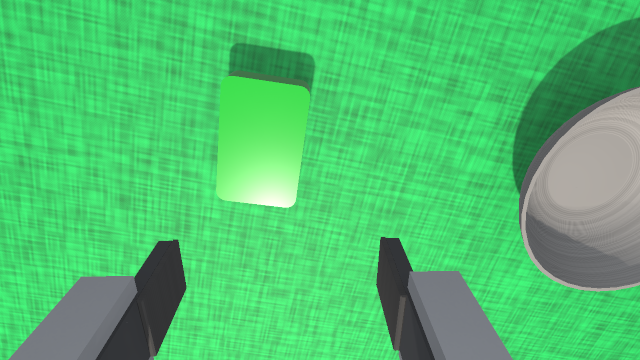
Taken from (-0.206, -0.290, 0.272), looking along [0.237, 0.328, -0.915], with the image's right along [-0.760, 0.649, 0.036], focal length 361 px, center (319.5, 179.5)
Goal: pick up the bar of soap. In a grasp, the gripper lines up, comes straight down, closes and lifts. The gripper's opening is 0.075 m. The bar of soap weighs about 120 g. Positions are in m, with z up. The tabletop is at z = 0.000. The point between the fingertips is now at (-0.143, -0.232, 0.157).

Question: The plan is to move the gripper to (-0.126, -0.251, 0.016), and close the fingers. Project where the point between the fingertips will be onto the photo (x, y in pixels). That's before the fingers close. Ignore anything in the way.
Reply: (259, 143)

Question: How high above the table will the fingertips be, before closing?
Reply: 0.016 m

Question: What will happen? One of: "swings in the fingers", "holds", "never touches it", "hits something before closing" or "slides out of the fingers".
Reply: holds
